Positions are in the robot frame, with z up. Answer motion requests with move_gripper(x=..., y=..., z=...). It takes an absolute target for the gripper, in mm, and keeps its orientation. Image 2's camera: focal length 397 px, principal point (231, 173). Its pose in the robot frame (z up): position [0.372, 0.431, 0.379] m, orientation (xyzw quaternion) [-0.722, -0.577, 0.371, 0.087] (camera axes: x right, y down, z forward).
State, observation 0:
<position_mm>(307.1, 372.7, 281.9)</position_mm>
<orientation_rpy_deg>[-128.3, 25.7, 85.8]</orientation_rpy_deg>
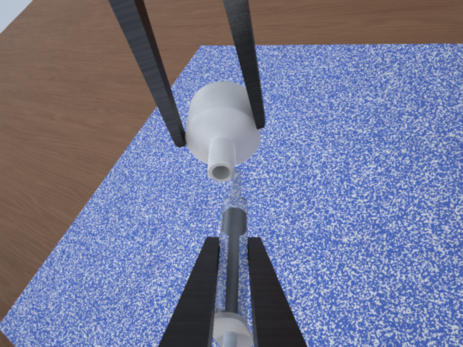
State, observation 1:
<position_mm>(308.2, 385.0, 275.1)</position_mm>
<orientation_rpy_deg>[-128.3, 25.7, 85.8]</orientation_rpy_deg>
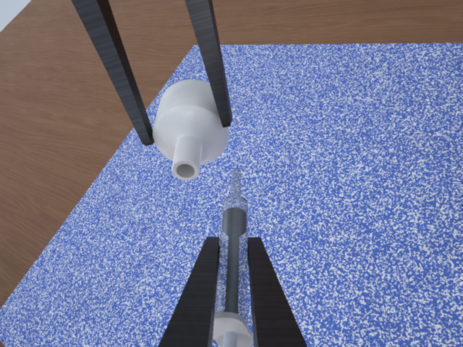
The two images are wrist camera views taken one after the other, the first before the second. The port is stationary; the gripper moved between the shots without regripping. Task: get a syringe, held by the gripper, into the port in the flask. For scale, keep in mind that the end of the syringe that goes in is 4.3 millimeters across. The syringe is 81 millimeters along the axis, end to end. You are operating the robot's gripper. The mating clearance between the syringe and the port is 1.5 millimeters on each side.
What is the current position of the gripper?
(308.2, 385.0, 275.1)
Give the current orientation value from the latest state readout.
[-128.3, 25.7, 85.8]
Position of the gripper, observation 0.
(307.1, 372.7, 281.9)
